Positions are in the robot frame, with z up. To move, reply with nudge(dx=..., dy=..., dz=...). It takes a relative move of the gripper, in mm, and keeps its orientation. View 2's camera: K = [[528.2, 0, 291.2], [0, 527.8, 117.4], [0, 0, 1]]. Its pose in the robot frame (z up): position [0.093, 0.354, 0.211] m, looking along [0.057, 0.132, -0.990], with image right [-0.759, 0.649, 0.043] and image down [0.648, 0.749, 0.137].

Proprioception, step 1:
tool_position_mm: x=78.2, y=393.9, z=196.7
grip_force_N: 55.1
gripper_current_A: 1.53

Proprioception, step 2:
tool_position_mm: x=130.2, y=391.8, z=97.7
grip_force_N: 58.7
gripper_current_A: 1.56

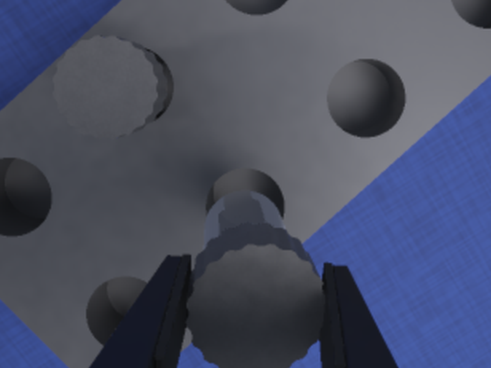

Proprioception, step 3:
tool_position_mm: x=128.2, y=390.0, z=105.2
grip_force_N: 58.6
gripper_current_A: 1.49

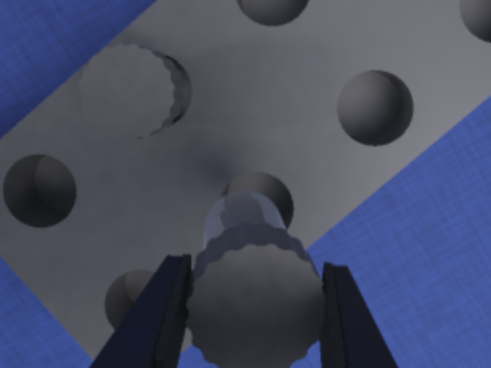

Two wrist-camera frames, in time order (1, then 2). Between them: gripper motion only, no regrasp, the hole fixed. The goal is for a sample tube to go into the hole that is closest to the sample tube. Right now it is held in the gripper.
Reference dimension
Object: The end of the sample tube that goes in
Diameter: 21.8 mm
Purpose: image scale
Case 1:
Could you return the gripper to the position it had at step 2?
nudge(dx=2.0, dy=1.8, dz=-7.5)

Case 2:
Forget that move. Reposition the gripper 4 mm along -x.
nudge(dx=-4.0, dy=0.0, dz=0.0)
